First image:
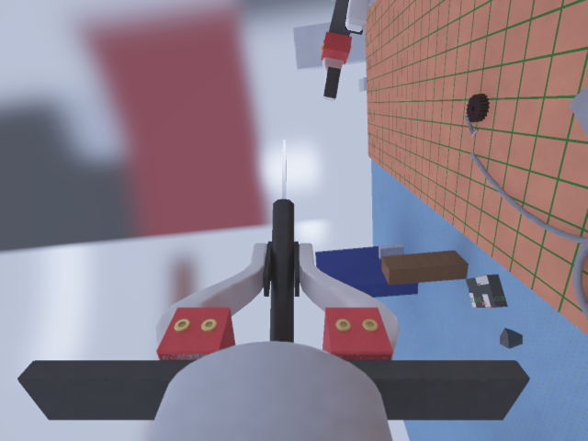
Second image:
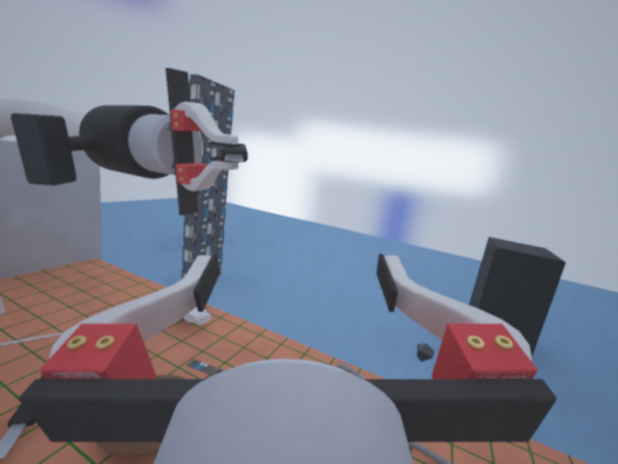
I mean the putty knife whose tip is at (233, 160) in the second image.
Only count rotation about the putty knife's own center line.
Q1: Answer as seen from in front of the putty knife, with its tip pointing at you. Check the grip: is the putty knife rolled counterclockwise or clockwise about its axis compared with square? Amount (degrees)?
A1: 0°

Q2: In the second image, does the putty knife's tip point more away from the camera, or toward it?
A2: Toward

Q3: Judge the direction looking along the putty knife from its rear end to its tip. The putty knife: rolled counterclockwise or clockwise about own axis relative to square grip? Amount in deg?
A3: 0°
